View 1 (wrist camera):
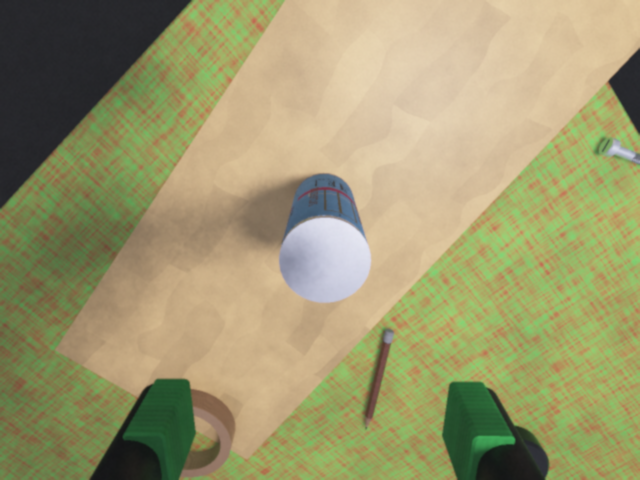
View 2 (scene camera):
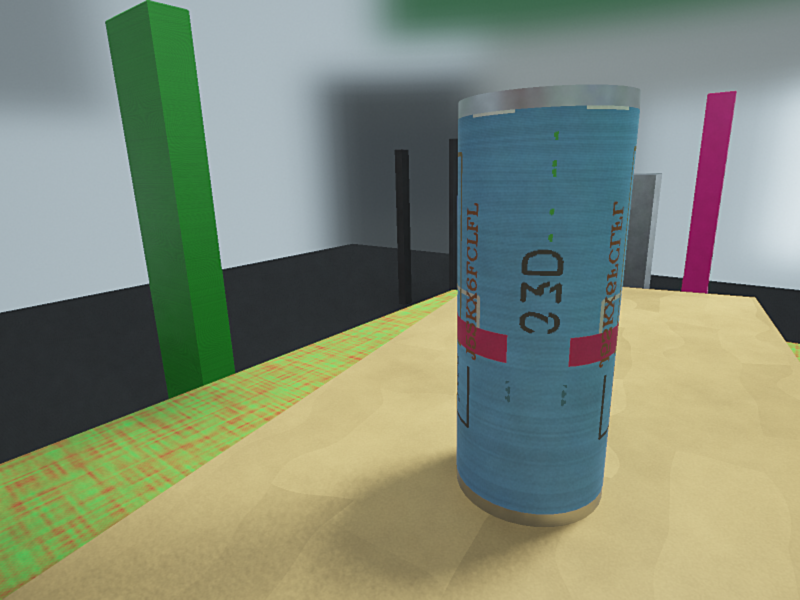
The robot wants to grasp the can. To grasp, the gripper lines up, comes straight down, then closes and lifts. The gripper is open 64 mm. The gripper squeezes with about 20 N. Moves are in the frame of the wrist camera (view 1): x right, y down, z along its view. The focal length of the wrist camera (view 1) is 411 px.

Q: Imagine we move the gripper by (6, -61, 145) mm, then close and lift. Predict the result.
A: A finger catches its edge, and pushes it aside.

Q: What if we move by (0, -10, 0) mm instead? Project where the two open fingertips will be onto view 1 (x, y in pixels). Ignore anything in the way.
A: (193, 367) and (444, 369)

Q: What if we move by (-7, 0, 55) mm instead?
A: (219, 349) and (384, 351)

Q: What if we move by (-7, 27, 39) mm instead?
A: (206, 440) and (389, 442)

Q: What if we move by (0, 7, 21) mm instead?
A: (214, 400) and (423, 403)

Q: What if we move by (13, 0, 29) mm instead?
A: (260, 371) and (458, 373)

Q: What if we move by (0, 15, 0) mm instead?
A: (193, 466) and (444, 468)

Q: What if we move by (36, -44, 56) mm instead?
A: (330, 237) and (494, 238)

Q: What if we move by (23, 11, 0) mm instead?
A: (285, 451) and (536, 453)
